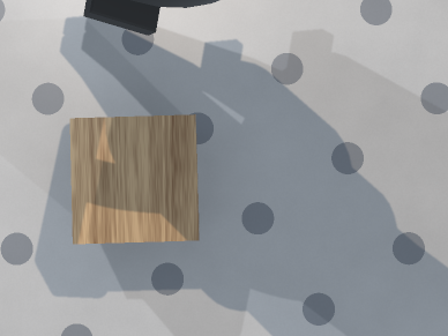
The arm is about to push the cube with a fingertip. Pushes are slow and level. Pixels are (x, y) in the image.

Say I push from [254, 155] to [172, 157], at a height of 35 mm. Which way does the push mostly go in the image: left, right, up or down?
left

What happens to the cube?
It slides, and turns counterclockwise by about 5° (seen from above).
